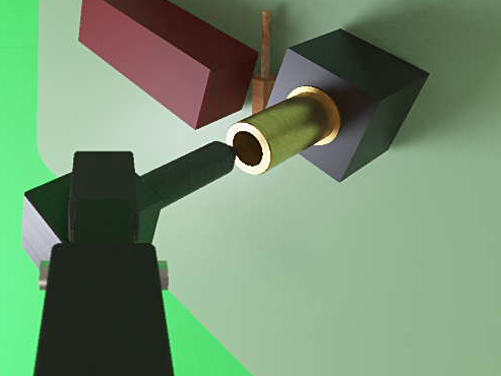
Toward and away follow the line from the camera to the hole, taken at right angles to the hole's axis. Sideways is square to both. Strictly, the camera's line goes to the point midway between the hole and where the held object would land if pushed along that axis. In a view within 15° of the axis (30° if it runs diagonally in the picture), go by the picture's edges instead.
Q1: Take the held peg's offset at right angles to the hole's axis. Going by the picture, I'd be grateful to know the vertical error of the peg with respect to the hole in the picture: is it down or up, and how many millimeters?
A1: Up, 1.4 mm
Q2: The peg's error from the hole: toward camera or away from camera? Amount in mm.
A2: Away from camera, 0.8 mm.
